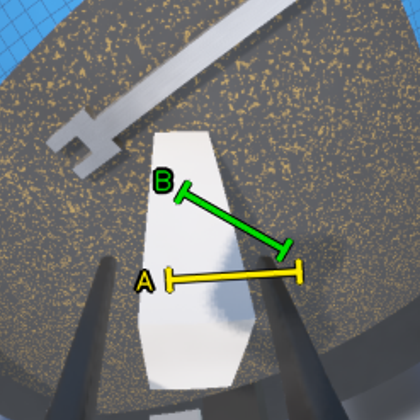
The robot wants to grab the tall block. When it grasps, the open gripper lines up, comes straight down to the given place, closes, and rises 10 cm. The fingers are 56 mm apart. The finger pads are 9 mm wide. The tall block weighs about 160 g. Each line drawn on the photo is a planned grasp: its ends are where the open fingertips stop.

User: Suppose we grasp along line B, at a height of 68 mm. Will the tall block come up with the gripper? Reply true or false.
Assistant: false
